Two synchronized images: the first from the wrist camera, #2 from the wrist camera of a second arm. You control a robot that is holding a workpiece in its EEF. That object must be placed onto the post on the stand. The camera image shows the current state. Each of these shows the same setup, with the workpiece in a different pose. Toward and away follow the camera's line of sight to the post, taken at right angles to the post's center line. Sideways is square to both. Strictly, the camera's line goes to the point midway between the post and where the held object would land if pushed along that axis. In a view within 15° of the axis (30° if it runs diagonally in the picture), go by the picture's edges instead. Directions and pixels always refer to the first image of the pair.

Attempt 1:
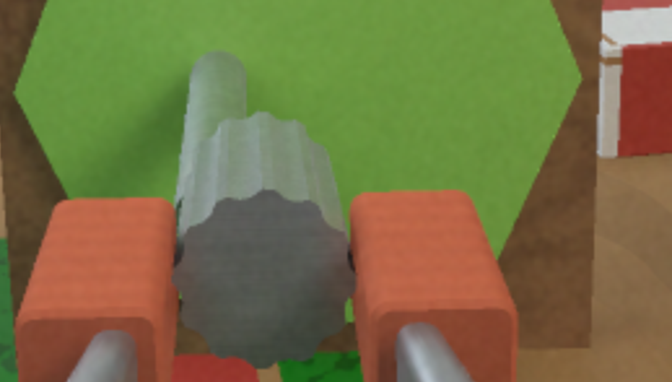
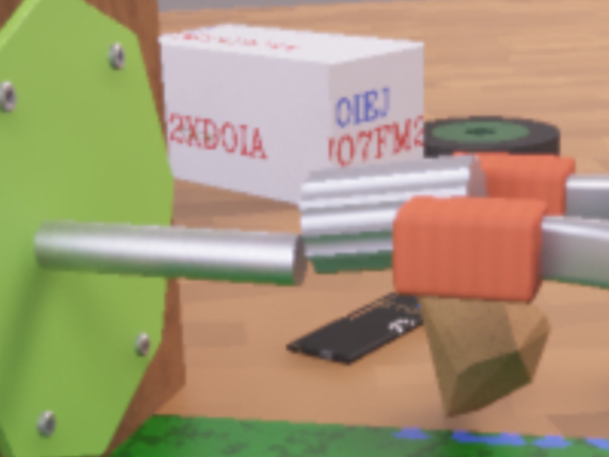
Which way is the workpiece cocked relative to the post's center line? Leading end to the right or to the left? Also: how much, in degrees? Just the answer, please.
0 deg

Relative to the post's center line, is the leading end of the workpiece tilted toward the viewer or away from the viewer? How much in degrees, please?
7 deg away

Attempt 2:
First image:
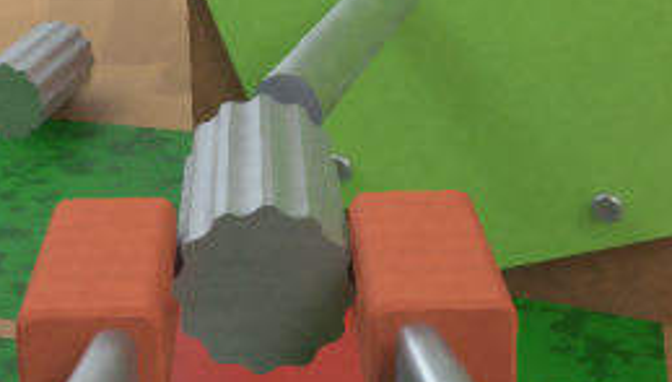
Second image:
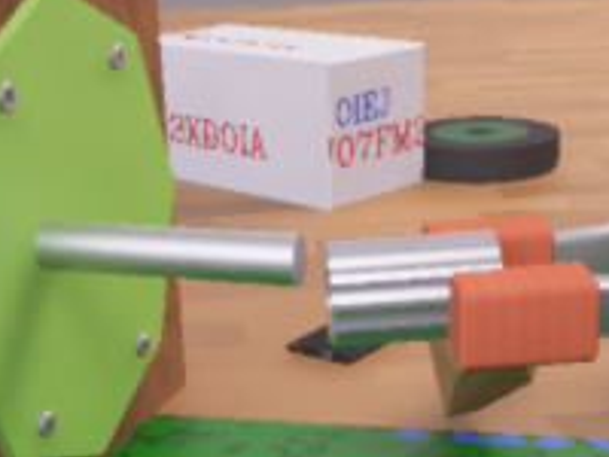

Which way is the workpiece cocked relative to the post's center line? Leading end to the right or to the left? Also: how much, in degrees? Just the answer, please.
16 deg left

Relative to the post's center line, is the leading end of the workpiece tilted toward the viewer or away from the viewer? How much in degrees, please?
15 deg away

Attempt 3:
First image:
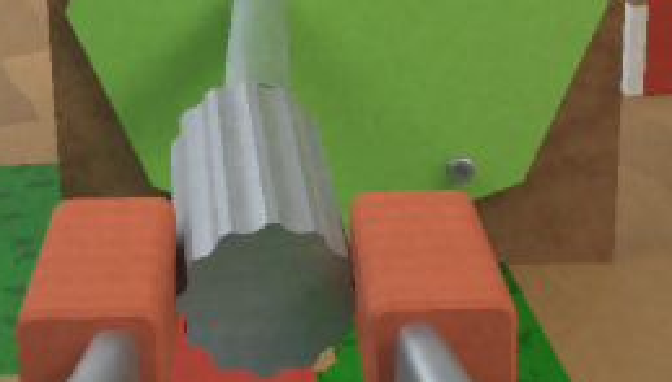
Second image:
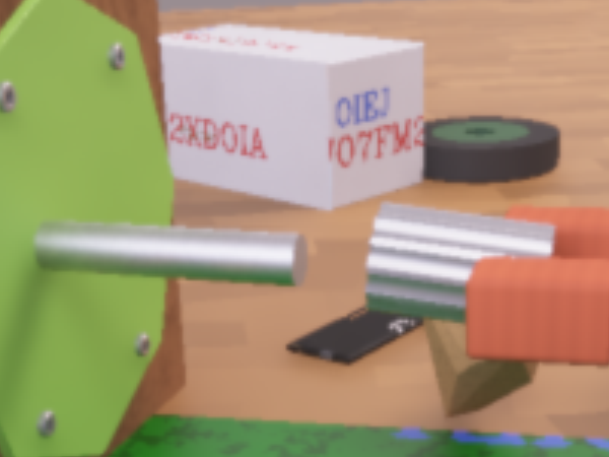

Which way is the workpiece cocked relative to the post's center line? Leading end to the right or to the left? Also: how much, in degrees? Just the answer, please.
6 deg left

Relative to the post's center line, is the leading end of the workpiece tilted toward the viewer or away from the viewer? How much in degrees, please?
6 deg toward

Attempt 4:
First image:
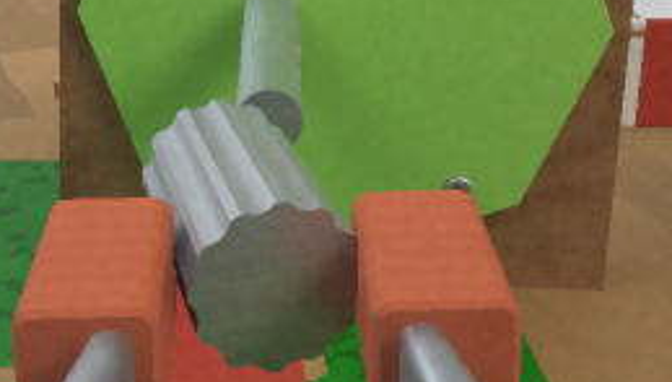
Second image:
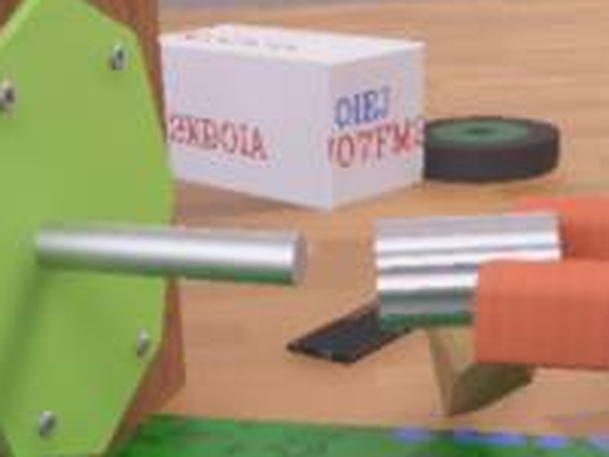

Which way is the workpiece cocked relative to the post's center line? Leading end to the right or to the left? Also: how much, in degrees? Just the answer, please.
15 deg left

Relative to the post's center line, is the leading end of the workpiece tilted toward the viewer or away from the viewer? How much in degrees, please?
2 deg away

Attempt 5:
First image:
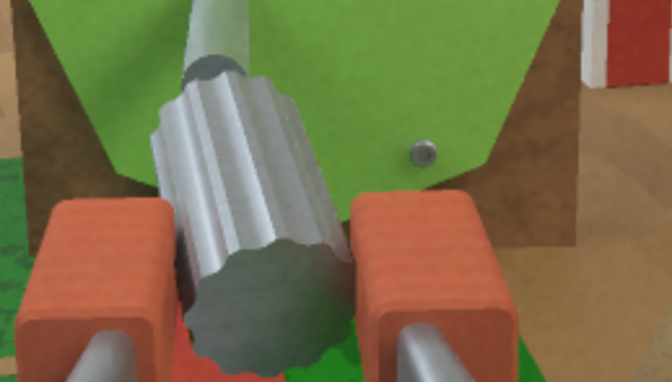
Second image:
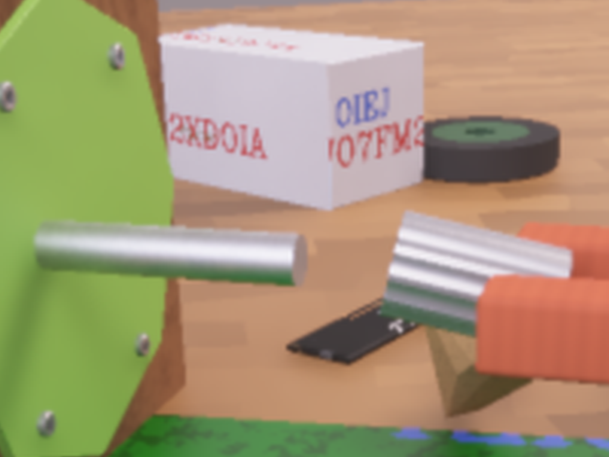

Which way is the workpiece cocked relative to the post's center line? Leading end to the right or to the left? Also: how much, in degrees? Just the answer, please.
11 deg left

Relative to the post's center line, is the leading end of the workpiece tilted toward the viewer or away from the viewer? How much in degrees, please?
13 deg toward
